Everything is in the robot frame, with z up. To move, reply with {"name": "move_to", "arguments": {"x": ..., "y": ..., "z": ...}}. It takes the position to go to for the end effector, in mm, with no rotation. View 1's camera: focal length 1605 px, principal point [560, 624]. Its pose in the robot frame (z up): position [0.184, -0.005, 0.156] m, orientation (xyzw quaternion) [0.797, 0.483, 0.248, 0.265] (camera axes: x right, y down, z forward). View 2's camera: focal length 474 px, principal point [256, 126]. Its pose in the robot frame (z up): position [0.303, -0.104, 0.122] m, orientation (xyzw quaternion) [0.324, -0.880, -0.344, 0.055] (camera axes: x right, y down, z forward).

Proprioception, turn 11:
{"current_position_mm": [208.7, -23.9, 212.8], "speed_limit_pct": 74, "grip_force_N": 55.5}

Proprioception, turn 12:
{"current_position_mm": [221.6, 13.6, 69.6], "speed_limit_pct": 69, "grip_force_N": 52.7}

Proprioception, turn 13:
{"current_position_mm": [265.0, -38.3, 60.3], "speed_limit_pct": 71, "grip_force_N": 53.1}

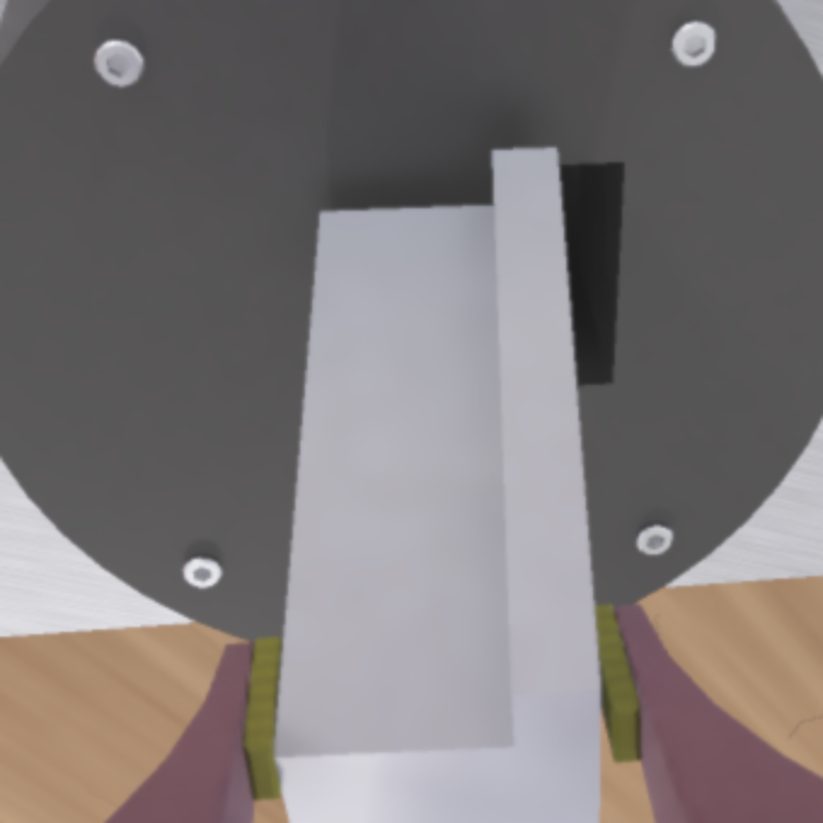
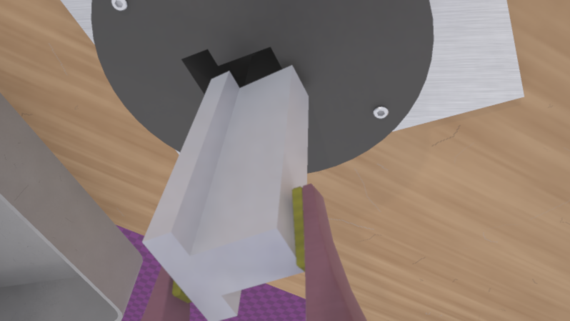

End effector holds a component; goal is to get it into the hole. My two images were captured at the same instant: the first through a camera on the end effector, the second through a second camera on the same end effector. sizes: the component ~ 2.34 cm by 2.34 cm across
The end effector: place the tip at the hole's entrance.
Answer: {"name": "move_to", "arguments": {"x": 272.7, "y": -35.8, "z": 56.9}}
